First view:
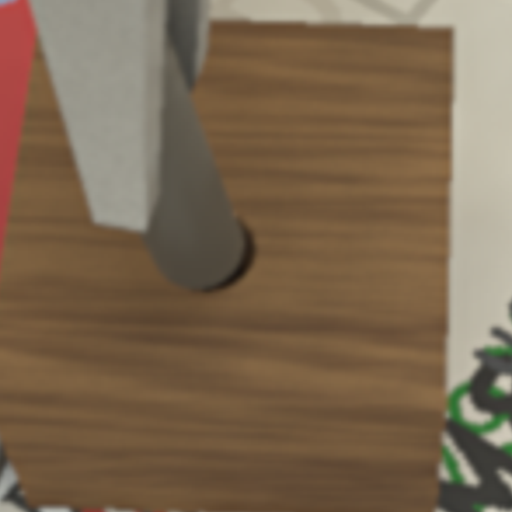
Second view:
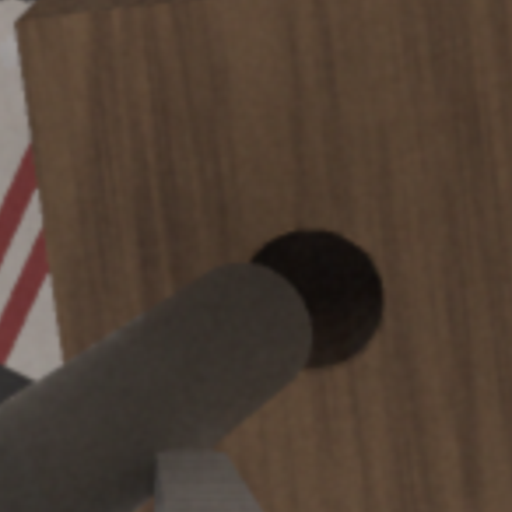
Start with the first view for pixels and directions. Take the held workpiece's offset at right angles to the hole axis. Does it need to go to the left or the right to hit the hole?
right

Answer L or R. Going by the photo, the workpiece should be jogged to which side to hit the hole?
R

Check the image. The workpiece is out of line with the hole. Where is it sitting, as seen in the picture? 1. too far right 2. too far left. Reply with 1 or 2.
2

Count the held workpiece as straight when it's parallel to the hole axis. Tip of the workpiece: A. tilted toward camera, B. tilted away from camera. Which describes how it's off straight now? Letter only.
B

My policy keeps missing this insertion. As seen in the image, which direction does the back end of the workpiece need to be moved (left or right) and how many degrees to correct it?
Right, 5.9 degrees

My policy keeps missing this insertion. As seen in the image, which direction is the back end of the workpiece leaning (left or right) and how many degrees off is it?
Left, 5.9 degrees

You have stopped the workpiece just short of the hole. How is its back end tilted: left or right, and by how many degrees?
Left, 5.9°

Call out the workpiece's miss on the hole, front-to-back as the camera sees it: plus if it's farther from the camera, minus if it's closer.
-5.2 mm

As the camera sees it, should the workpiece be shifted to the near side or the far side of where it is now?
the far side
